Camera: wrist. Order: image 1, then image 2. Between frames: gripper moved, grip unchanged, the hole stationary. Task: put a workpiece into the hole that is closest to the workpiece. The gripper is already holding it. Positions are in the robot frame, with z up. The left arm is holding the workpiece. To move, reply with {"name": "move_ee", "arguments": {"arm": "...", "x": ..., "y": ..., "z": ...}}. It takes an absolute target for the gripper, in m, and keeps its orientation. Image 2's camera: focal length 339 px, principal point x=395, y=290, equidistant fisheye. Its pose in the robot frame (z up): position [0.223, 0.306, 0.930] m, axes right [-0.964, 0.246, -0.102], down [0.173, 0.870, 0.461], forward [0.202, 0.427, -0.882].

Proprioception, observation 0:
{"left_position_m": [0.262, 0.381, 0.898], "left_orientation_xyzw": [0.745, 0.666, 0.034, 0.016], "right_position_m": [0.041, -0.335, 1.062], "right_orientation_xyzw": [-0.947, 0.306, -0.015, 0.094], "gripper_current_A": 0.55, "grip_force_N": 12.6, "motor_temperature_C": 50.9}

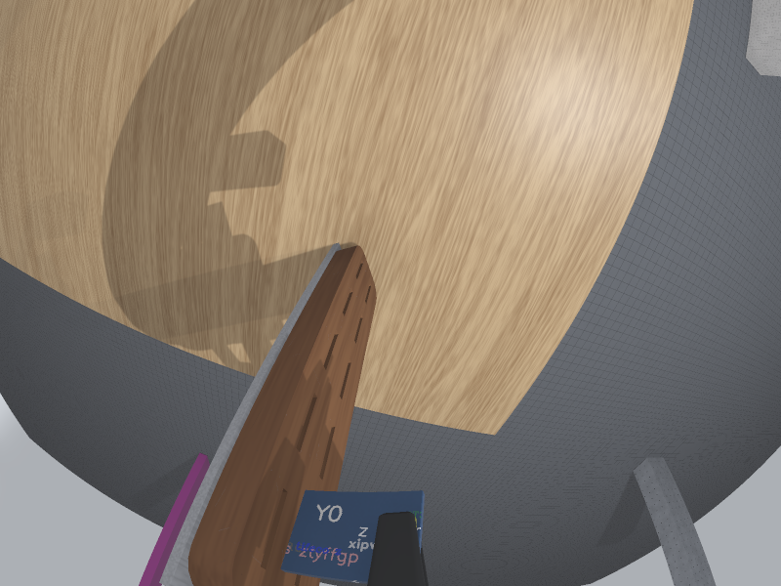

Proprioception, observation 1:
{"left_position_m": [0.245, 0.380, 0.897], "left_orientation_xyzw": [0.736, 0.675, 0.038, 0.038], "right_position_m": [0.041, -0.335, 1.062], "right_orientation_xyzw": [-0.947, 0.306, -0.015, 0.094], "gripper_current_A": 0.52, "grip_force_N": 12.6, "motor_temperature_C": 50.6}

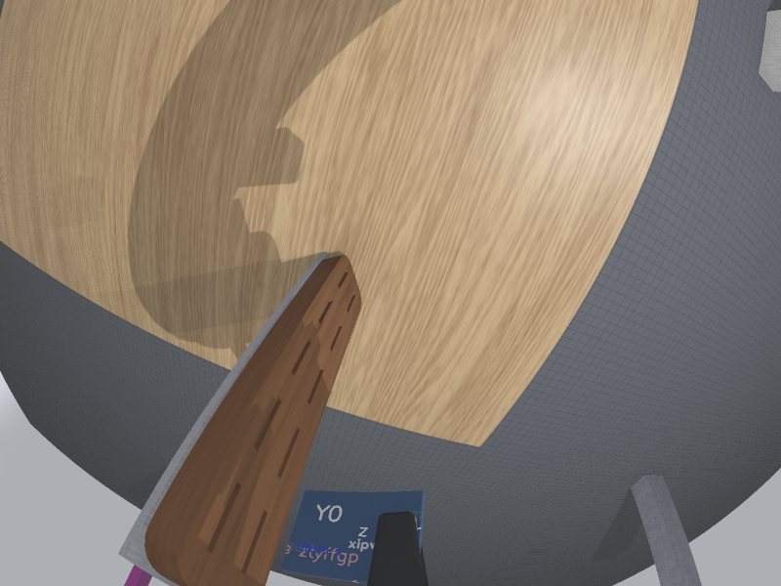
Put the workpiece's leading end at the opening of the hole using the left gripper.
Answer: {"name": "move_ee", "arguments": {"arm": "left", "x": 0.269, "y": 0.380, "z": 0.897}}
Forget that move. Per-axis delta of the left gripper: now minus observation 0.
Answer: [-0.017, -0.001, -0.001]
